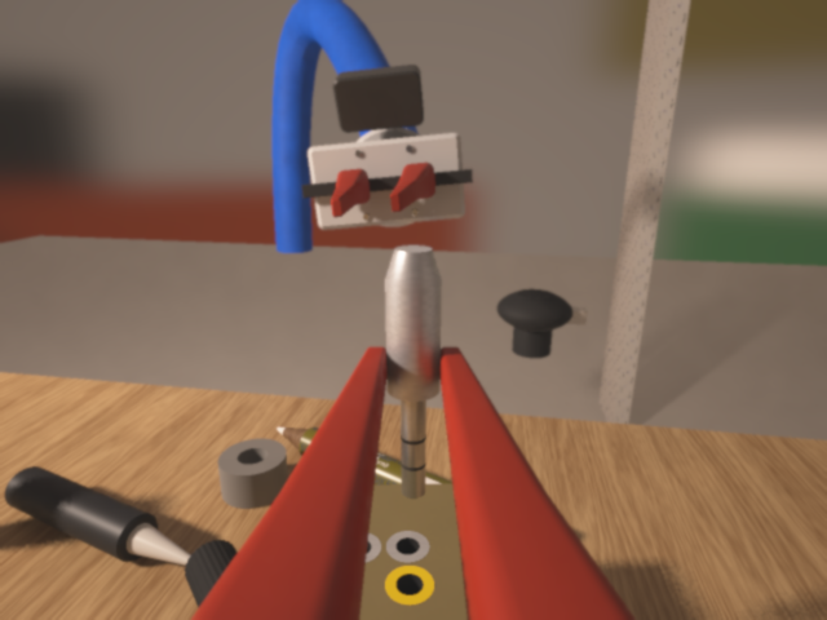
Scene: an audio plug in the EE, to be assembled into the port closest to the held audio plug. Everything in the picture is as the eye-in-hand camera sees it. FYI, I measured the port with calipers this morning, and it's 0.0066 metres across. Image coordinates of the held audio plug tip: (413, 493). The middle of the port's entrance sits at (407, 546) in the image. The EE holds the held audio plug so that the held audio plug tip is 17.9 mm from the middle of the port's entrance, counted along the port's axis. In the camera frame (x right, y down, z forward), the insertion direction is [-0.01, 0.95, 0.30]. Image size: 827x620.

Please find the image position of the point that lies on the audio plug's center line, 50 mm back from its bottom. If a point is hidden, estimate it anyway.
(413, 311)
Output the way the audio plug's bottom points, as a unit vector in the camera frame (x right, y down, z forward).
[0.00, 0.95, 0.30]
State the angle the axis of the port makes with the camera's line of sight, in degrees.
48°
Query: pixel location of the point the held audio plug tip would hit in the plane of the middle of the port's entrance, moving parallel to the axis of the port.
(412, 550)
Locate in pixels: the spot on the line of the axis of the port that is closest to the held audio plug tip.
(408, 490)
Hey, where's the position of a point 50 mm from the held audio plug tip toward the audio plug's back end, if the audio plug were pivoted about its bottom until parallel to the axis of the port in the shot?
(415, 311)
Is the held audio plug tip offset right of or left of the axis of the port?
right
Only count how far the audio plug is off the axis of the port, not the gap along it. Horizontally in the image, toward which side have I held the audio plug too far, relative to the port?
The right.
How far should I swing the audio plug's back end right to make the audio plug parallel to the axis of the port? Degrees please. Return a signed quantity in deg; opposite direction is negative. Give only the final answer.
0
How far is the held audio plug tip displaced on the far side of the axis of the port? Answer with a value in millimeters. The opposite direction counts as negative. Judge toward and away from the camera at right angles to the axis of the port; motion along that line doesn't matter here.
-1.5
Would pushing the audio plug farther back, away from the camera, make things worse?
No
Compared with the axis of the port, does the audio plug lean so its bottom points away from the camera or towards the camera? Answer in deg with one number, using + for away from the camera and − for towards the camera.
0
